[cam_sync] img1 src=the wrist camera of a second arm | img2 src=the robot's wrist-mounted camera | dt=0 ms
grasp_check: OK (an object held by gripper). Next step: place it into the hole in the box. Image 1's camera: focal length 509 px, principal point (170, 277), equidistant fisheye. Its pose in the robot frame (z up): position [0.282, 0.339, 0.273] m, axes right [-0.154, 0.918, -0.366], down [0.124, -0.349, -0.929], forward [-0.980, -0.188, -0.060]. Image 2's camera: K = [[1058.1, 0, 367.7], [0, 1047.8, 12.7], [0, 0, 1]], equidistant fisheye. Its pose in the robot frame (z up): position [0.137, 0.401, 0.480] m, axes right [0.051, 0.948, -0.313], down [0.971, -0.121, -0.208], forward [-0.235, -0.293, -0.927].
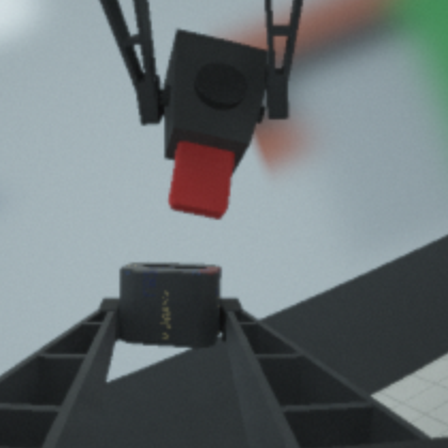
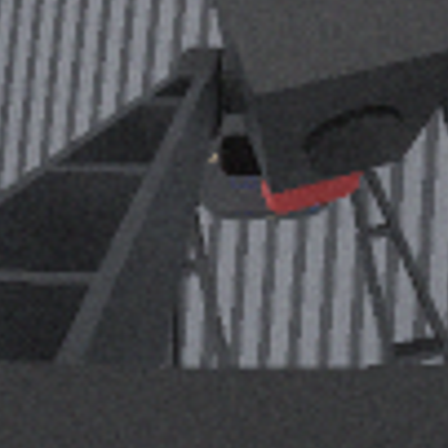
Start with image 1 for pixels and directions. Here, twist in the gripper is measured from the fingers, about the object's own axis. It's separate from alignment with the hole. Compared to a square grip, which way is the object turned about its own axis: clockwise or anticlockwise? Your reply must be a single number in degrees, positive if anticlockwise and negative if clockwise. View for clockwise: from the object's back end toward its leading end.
19

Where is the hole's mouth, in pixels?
(174, 266)

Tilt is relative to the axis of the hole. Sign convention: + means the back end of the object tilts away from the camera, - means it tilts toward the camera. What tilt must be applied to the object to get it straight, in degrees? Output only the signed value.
-25

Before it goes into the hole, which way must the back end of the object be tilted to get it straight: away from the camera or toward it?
The back end must be tilted 25° toward the camera.

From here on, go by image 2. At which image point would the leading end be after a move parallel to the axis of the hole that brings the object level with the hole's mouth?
(307, 199)

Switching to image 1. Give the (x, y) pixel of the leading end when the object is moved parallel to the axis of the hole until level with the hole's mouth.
(195, 271)

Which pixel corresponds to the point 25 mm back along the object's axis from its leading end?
(206, 145)

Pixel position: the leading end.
(196, 211)

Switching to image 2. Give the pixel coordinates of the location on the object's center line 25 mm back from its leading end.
(319, 125)

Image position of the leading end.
(309, 193)

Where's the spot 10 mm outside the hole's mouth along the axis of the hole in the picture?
(267, 149)

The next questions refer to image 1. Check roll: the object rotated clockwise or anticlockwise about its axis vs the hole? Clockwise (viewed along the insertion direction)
anticlockwise

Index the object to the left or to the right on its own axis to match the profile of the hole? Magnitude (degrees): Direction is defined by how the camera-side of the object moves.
left, 16°

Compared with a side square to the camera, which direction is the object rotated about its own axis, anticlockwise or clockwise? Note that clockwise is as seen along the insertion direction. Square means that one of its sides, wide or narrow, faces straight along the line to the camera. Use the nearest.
anticlockwise

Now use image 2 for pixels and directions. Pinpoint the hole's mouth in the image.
(268, 154)

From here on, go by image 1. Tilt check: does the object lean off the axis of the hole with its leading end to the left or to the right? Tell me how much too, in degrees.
left, 7°

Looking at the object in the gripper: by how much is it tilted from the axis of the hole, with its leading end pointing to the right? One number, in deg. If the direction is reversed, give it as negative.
-7

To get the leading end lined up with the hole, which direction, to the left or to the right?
left

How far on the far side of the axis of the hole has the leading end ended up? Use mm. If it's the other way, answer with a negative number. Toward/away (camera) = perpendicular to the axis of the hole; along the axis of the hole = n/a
-11.2

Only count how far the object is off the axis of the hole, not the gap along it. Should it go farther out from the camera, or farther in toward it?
Farther out from the camera, 11.2 mm.

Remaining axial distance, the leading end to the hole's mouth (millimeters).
18.9 mm

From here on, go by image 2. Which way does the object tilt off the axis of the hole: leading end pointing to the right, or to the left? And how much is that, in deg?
left, 2°

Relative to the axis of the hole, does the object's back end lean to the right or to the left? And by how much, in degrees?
right, 2°
